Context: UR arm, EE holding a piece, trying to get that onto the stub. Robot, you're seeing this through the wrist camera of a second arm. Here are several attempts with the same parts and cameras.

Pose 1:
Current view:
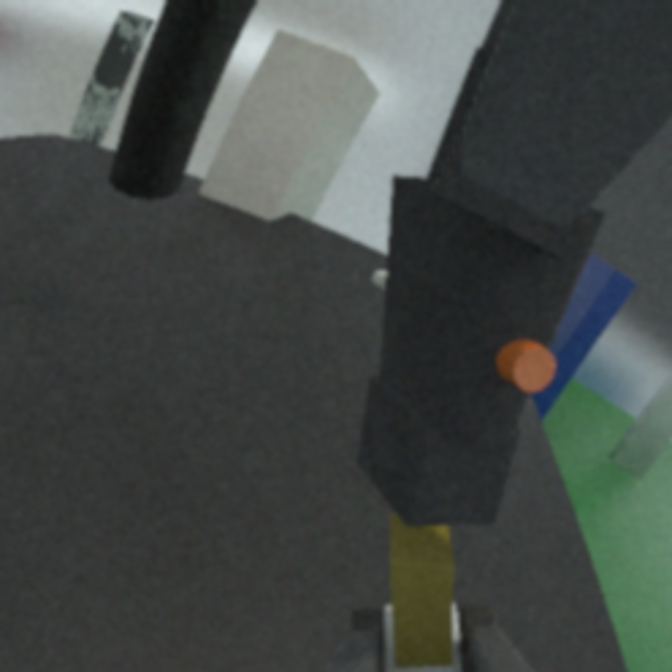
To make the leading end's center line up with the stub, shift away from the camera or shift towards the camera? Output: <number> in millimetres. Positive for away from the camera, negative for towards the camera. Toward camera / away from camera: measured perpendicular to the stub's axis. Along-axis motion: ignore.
-2
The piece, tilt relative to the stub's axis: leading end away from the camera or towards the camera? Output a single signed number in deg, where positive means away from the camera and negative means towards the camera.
0
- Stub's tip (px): [419, 536]
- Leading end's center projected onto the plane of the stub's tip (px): [423, 531]

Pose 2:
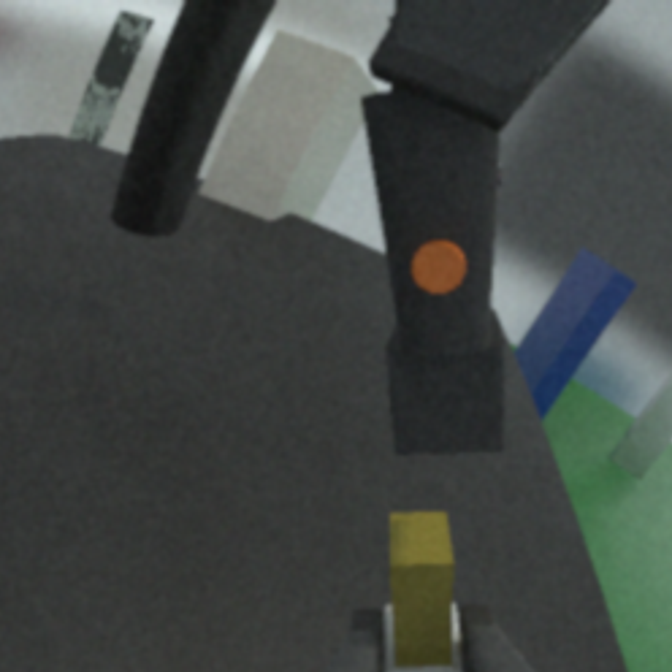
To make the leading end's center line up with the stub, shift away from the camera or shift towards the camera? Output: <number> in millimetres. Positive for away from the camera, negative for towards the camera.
-3
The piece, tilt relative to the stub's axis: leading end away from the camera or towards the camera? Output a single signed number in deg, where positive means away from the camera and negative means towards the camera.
+2
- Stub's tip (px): [419, 536]
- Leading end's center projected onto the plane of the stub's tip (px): [449, 529]

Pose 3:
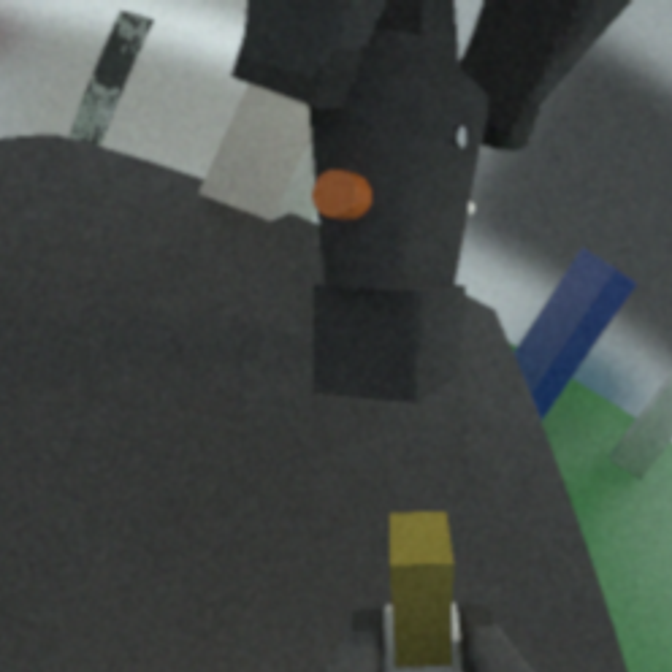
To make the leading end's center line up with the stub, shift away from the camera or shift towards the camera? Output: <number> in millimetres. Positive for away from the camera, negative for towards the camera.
-4
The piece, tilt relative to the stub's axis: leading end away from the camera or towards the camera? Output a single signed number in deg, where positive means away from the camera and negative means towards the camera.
-4
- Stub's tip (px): [419, 536]
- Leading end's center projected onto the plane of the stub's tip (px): [396, 527]

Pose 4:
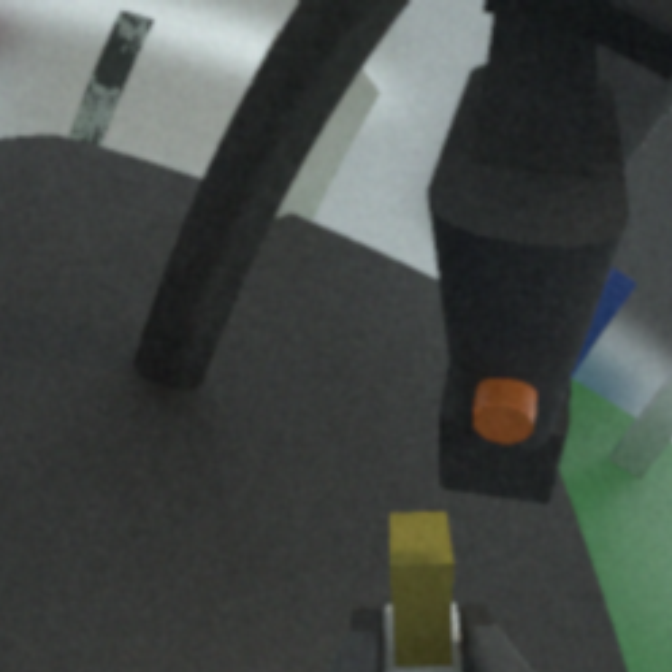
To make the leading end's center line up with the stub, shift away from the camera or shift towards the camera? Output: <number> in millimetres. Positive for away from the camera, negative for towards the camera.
+4
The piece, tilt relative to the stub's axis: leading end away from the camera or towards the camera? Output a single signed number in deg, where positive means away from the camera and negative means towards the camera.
+31
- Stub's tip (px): [419, 536]
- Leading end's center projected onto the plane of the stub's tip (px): [497, 547]

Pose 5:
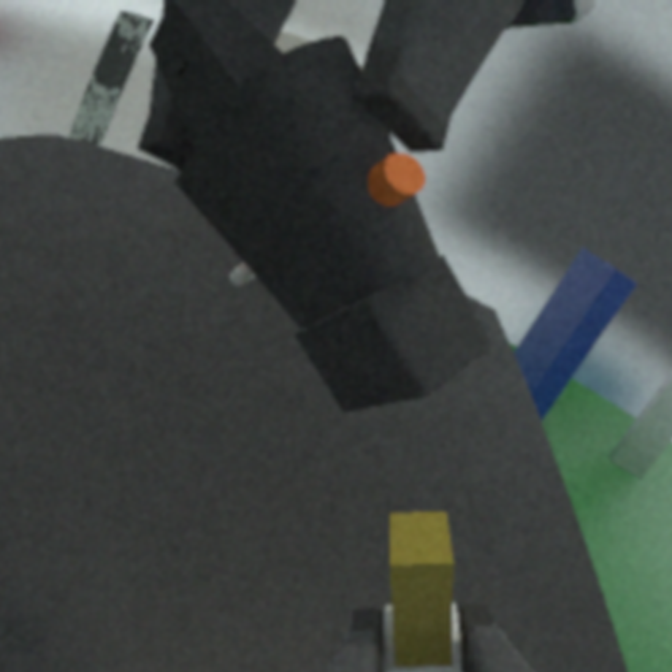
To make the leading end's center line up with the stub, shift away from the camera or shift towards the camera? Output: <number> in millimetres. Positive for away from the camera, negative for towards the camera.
-5
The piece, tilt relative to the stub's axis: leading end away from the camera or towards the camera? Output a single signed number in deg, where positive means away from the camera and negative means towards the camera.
-2
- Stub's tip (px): [419, 536]
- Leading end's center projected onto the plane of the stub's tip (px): [417, 525]

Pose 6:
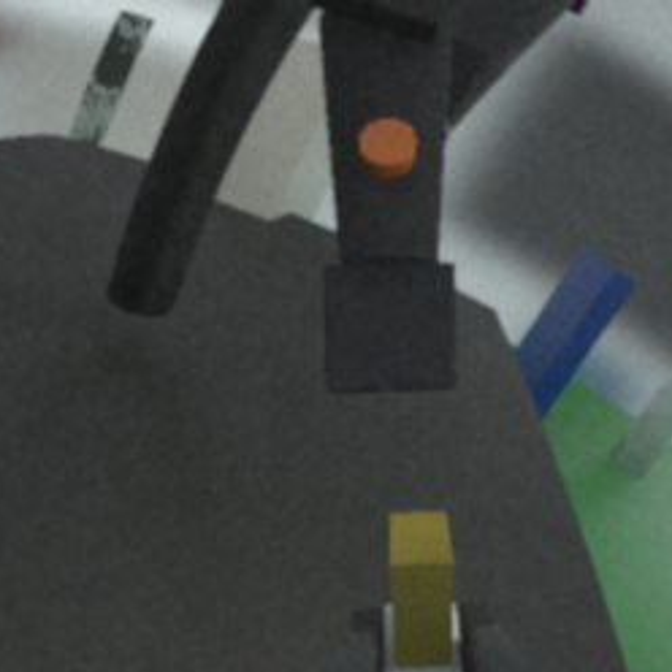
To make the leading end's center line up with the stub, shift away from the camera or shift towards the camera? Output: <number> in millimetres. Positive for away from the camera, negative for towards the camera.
+10
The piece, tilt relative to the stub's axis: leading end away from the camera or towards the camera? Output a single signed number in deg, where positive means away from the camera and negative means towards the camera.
-17
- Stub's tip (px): [419, 536]
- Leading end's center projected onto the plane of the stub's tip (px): [398, 563]

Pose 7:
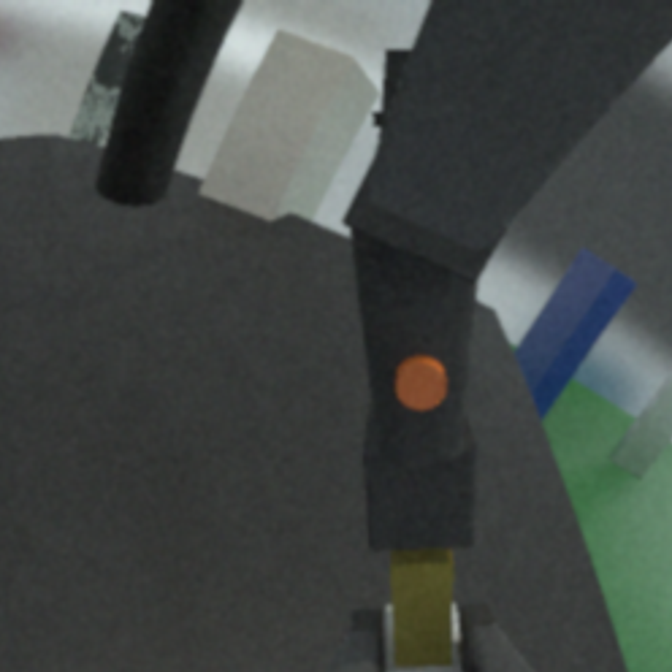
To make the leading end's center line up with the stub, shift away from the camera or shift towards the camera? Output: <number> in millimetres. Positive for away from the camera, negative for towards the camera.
0
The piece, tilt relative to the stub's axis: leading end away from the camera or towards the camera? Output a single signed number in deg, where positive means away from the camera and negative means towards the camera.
0
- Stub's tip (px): [419, 536]
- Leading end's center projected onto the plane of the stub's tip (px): [419, 536]

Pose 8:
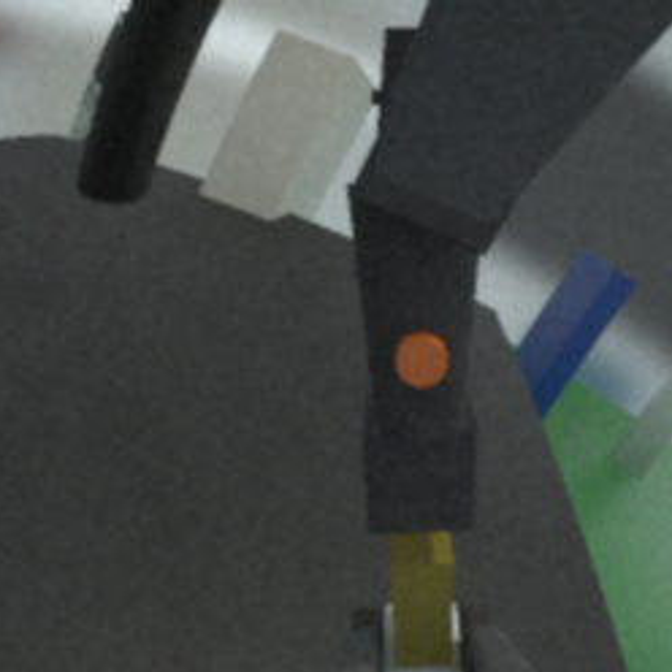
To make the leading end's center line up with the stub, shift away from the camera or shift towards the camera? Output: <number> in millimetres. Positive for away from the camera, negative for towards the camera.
+1
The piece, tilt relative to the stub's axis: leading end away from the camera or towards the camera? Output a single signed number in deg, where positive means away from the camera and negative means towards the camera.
0
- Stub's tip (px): [419, 536]
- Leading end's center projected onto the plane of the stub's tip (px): [420, 537]
